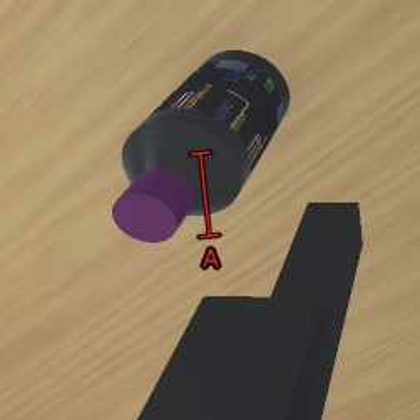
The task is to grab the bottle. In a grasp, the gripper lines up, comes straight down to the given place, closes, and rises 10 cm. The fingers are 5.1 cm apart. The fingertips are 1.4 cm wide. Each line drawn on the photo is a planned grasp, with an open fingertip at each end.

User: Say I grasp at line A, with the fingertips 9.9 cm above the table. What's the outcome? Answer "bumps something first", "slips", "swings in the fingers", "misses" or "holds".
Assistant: slips
